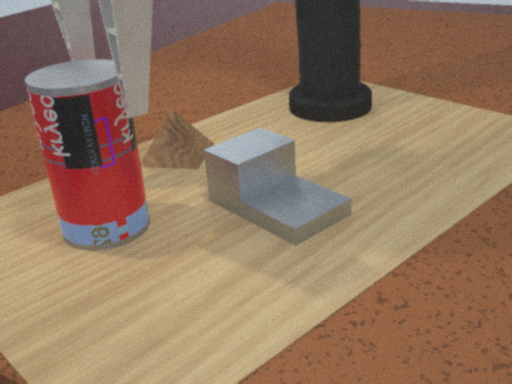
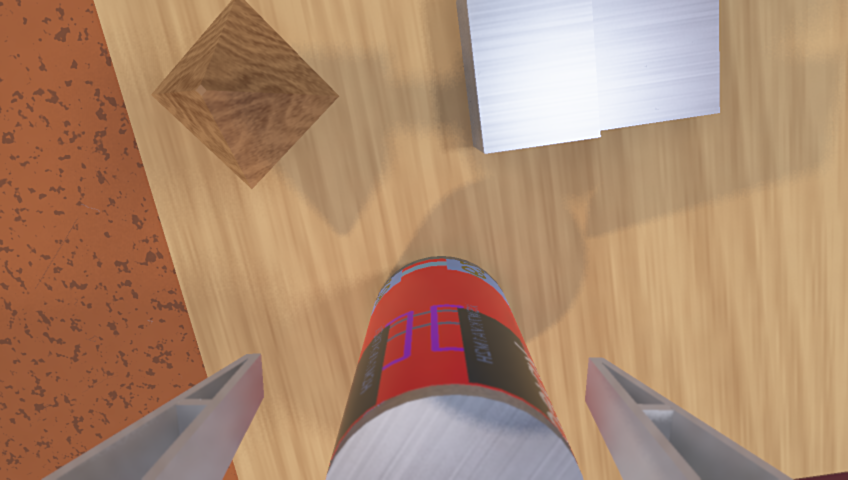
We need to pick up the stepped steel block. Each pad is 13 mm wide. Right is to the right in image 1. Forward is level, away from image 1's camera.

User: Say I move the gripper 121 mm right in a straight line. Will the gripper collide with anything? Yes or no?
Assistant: No
